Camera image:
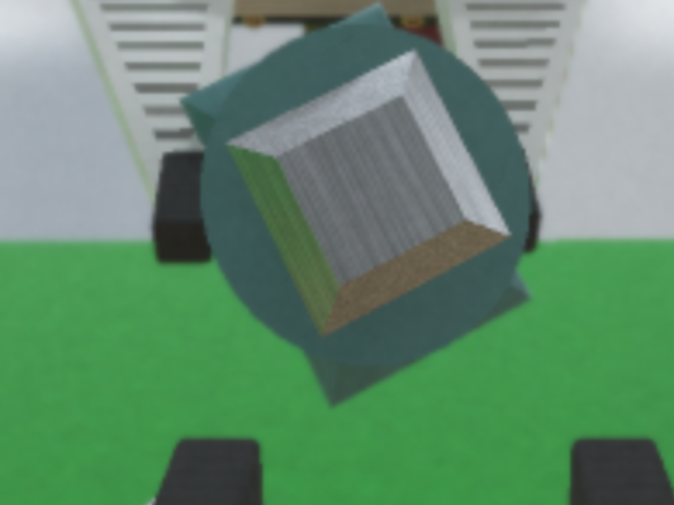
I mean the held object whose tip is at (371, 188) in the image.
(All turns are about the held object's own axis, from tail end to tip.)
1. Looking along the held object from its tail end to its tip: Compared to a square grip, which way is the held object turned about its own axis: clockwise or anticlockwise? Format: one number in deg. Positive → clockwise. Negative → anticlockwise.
+25.7
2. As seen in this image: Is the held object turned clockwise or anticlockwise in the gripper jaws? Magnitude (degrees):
Anticlockwise, 25.7 degrees
